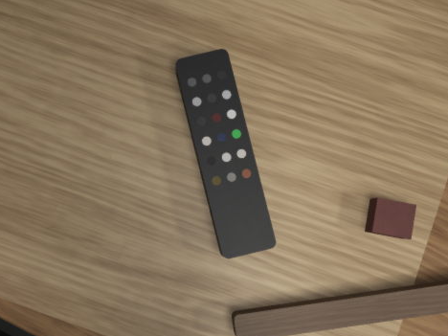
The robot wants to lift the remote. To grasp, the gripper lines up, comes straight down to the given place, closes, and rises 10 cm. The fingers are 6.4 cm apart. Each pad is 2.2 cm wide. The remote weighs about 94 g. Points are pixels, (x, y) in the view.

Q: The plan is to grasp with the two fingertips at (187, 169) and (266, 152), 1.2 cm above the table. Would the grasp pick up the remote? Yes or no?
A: Yes
